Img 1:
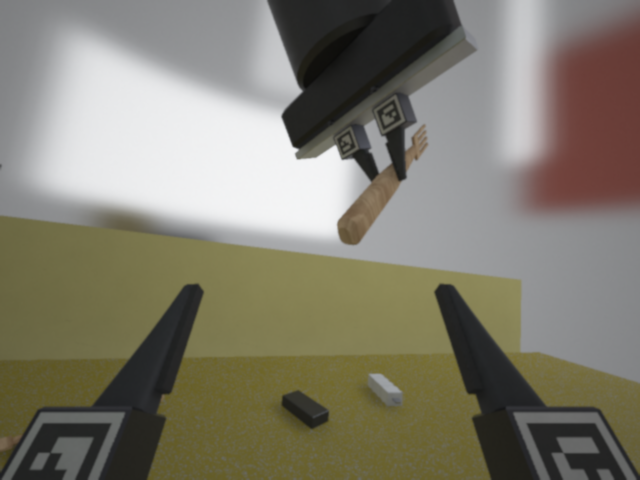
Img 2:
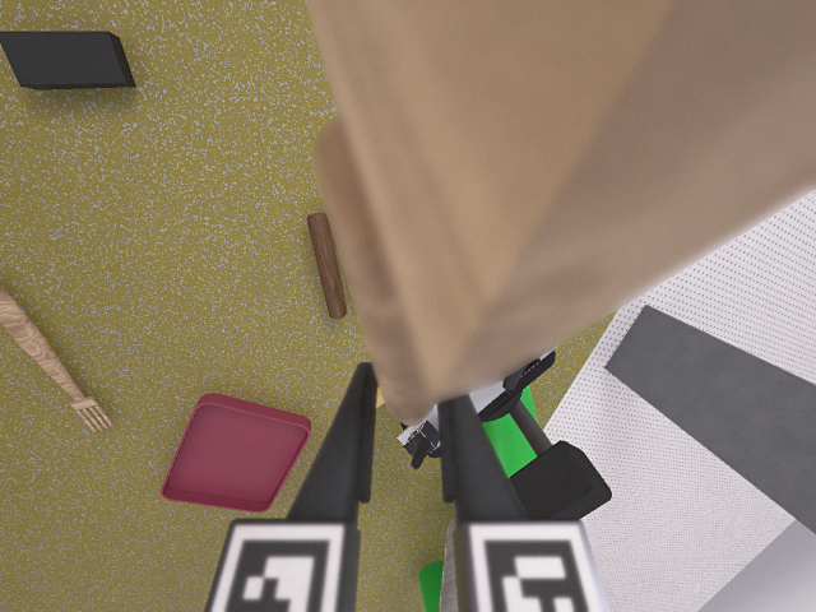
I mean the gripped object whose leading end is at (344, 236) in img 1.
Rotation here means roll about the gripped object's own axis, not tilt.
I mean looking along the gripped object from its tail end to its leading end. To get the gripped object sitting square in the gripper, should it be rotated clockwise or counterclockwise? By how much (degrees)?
clockwise, 16.7 degrees
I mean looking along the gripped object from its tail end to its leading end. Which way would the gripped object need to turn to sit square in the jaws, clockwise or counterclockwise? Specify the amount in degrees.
clockwise, 16.7 degrees
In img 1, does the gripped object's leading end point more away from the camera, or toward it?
toward
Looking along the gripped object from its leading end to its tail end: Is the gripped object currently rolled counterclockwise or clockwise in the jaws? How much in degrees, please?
clockwise, 16.7 degrees
